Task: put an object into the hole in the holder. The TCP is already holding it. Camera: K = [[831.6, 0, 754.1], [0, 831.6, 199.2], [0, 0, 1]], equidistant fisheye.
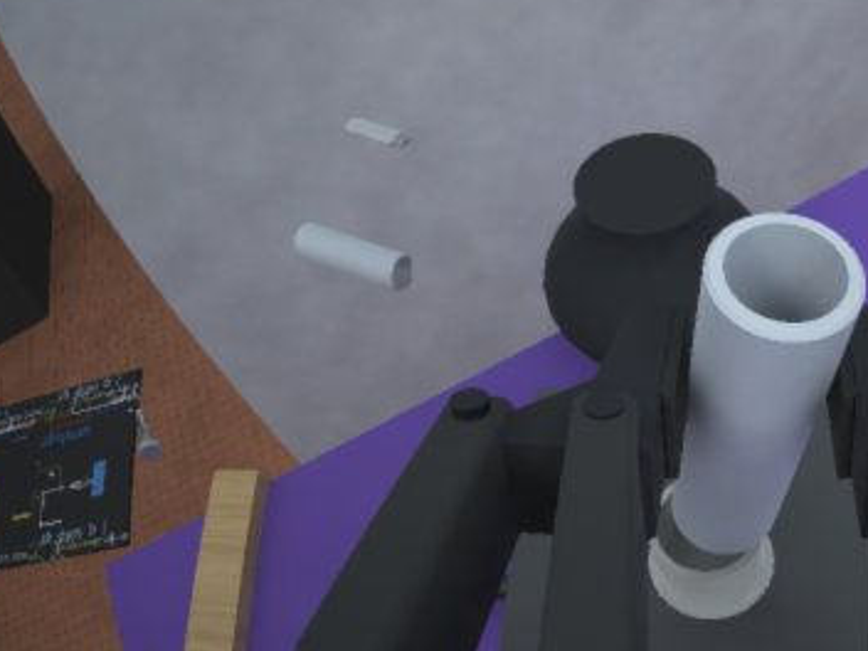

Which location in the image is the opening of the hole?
(705, 525)
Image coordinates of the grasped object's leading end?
(723, 506)
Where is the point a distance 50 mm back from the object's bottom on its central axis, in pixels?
(764, 354)
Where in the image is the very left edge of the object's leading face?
(672, 509)
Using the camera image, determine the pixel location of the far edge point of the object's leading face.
(717, 460)
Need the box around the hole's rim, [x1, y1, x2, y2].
[655, 481, 755, 571]
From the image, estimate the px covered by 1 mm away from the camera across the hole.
4.9
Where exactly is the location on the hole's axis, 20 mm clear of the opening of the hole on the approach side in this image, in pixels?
(698, 480)
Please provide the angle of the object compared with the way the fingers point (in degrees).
63 deg
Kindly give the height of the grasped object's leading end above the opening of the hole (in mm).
9 mm
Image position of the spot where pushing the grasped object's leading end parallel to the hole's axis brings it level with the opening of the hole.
(726, 525)
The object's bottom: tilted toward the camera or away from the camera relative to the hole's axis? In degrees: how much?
Away, 2 deg
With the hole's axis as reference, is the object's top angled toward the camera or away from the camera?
Toward
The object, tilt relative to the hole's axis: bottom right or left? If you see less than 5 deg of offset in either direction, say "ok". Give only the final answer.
Left
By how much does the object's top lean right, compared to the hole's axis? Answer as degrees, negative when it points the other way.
8
